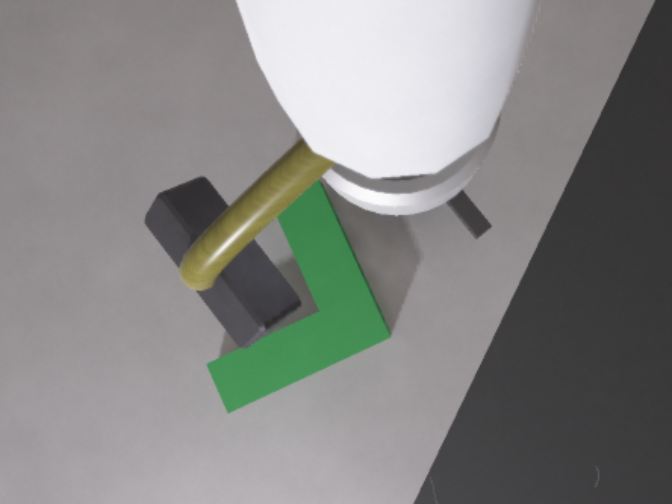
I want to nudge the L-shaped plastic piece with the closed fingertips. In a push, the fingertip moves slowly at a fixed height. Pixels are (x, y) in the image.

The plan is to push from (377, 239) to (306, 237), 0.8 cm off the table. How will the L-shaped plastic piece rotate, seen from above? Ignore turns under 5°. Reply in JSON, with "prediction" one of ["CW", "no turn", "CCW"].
{"prediction": "CCW"}
